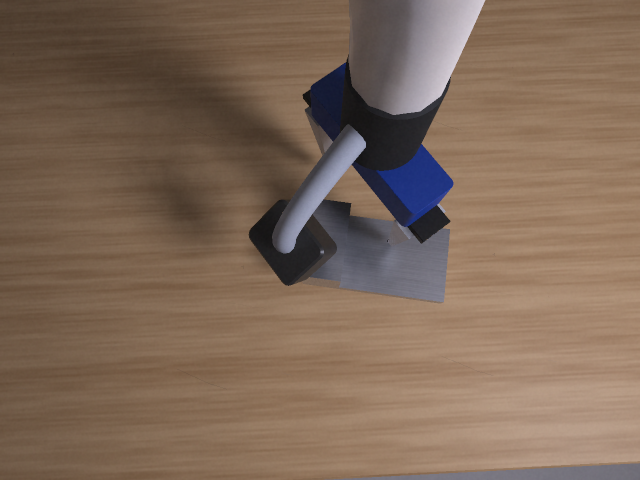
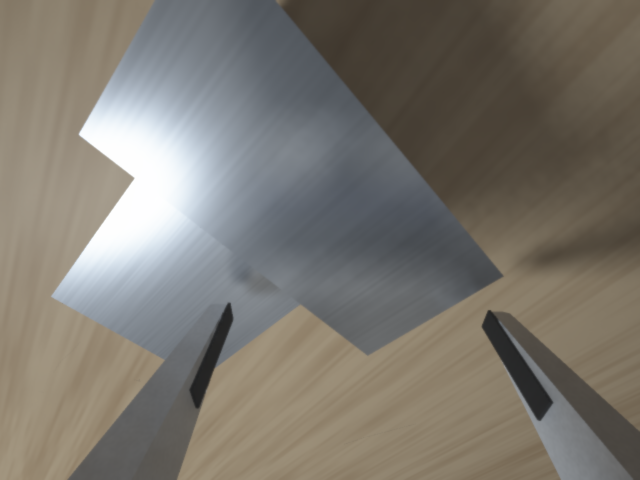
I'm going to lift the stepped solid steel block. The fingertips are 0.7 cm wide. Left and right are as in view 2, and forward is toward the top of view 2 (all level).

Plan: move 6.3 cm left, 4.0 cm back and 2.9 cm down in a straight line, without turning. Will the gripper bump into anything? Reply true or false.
true
